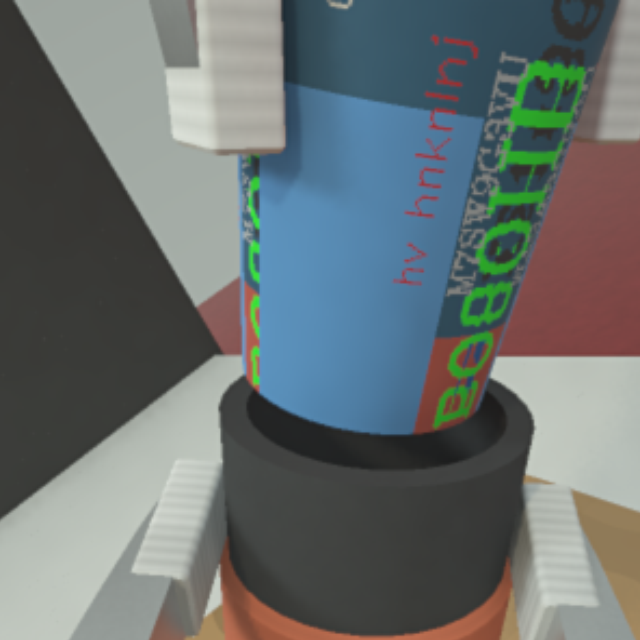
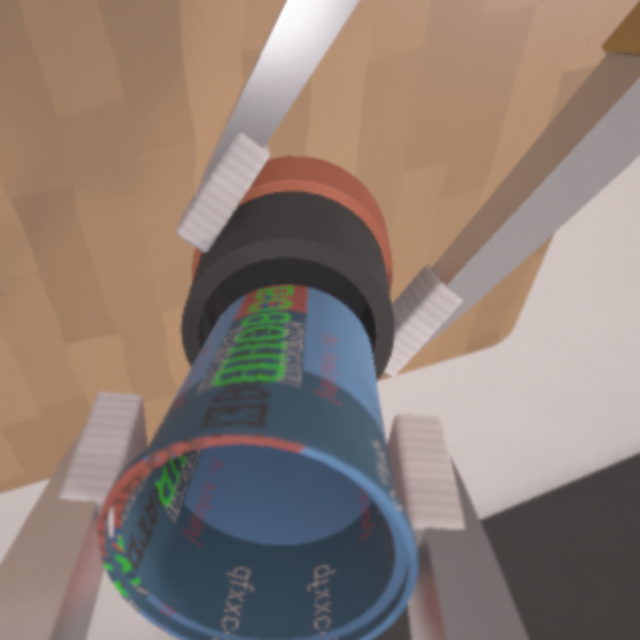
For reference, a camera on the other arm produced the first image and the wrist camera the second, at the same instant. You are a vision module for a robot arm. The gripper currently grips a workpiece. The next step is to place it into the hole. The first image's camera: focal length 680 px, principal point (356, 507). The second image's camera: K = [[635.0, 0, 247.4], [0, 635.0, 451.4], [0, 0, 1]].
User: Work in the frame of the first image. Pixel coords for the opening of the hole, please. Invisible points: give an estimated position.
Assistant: (376, 405)
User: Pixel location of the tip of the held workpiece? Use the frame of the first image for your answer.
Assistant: (363, 372)
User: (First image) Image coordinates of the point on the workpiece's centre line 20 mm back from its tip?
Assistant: (389, 211)
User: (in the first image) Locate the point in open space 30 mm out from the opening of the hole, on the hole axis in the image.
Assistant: (394, 149)
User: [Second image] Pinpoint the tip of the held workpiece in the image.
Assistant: (288, 363)
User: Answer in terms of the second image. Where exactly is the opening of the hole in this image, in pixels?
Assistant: (286, 340)
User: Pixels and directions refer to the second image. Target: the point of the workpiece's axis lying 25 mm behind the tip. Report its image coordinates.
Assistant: (275, 439)
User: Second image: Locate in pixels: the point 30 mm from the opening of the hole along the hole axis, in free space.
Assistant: (278, 444)
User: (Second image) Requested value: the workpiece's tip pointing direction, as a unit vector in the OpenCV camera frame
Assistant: [0.14, -0.60, 0.79]
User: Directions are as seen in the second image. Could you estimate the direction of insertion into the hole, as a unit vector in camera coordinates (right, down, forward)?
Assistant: [0.09, -0.67, 0.73]
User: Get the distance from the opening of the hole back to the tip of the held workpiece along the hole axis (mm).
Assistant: 3.8
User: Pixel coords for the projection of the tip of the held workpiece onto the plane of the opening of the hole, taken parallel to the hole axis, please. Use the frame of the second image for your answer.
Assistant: (289, 352)
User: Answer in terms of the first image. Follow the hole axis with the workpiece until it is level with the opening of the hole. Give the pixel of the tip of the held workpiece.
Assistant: (362, 399)
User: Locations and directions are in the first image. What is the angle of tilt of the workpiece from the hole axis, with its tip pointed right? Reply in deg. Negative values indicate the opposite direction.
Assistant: -5
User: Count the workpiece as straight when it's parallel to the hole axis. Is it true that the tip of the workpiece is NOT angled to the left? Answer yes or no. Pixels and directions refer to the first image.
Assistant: no
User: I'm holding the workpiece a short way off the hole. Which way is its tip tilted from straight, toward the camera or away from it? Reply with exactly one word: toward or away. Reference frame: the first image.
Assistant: away
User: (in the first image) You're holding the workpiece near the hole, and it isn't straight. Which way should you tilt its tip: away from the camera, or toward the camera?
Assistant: toward
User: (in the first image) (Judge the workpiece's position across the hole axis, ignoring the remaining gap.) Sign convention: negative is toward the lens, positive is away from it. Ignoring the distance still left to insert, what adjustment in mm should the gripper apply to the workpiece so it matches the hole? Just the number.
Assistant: -1.8
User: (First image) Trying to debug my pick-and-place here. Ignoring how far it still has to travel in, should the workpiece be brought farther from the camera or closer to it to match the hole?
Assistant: Closer
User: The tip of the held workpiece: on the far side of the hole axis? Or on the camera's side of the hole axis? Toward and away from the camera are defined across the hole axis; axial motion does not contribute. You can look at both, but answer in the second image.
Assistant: Far side
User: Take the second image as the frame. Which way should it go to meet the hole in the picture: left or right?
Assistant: Left
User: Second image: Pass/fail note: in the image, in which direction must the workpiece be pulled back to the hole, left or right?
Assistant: Left
